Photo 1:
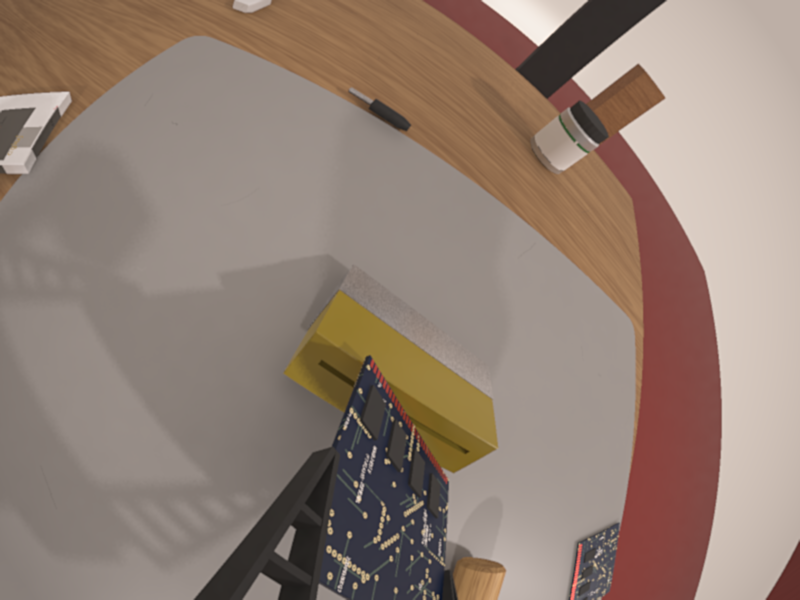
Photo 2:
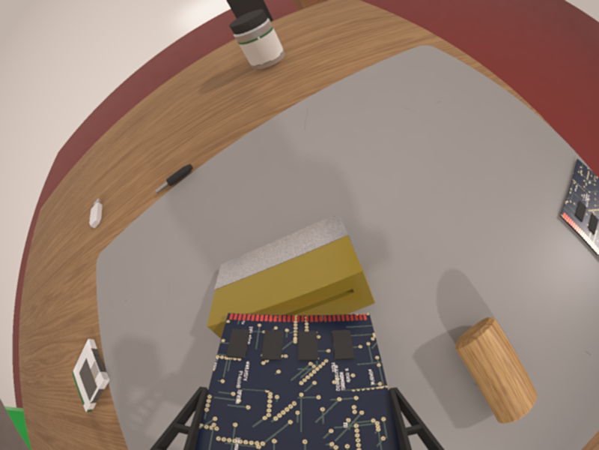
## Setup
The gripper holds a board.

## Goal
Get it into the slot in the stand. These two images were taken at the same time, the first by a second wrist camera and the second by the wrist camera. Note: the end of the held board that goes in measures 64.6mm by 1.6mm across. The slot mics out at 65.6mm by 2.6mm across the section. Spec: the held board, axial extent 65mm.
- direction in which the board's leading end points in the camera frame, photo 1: [0.14, -0.42, 0.90]
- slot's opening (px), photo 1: (400, 414)
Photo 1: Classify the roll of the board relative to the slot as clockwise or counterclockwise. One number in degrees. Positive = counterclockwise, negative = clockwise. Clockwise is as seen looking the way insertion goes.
-24.8
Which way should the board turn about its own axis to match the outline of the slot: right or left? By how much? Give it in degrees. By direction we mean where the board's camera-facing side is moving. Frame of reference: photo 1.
left, 24.8°
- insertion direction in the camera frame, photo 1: [0.12, -0.49, 0.86]
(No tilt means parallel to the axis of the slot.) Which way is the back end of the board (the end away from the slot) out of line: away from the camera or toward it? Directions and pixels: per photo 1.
Toward it
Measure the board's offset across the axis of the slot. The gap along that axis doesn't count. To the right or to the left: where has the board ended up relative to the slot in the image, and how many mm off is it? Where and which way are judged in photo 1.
To the right, 5.0 mm
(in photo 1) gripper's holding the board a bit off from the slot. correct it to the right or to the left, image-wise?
to the left
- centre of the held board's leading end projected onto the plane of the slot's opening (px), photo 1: (414, 422)
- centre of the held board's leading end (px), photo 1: (413, 428)
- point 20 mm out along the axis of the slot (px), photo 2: (288, 352)
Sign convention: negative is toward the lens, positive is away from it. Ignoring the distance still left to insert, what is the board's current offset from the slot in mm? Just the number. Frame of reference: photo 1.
3.5
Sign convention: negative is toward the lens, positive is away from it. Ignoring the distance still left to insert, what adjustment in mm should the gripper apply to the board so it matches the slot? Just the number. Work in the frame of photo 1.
-3.5
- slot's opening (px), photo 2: (286, 315)
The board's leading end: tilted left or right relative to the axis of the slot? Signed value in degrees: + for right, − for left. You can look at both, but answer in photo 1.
+1.2
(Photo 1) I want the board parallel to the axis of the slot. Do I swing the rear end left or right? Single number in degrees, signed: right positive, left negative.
+1.2
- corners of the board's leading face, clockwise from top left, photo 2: (230, 312), (367, 313), (366, 315), (231, 315)
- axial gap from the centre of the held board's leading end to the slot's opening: 2.7 mm
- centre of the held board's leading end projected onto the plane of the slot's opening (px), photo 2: (298, 311)
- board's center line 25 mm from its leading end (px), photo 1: (405, 487)
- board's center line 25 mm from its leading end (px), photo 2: (298, 363)
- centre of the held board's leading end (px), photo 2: (298, 316)
